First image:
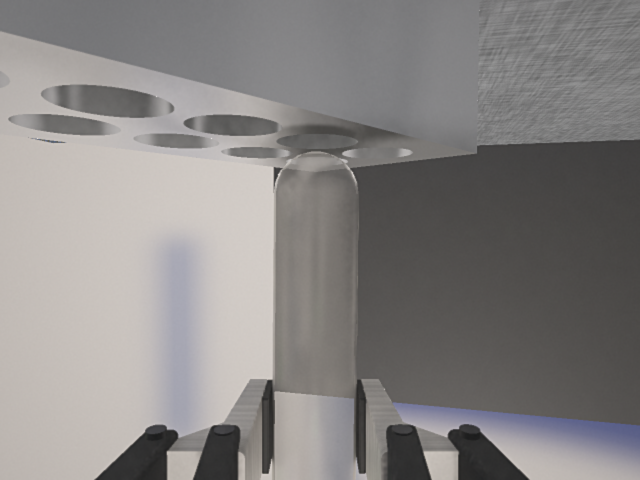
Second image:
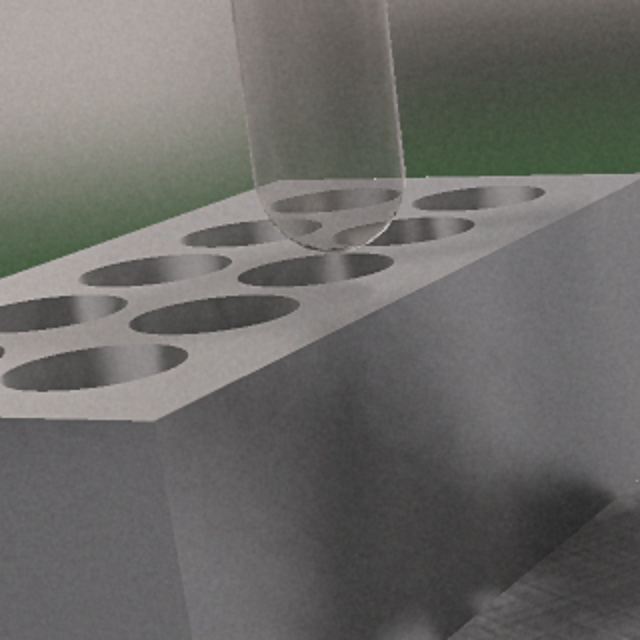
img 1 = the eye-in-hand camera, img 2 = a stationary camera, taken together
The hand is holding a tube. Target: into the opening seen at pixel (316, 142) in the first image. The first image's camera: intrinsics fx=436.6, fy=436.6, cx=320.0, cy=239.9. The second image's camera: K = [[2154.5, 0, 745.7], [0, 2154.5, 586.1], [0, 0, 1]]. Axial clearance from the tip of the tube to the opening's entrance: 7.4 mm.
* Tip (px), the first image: [316, 153]
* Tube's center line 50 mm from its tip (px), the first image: [315, 319]
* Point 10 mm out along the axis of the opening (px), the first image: [316, 170]
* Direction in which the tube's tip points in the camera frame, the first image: [0.01, -1.00, -0.02]
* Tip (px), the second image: [338, 250]
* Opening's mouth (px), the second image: [214, 314]
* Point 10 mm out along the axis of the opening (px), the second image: [205, 255]
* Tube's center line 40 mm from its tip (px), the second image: [309, 10]
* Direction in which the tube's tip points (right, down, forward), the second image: [0.06, 0.94, 0.33]
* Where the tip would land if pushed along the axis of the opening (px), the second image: [344, 292]
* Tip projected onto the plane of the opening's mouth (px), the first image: [316, 128]

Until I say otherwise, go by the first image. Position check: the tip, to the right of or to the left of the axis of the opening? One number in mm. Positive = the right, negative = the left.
0

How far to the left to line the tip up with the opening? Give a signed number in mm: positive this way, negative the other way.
0

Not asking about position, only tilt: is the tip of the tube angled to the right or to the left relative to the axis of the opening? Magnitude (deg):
0 deg

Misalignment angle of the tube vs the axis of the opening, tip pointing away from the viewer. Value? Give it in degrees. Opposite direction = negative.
1

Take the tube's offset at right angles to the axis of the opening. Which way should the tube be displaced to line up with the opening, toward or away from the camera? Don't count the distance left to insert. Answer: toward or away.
away

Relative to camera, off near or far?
Near
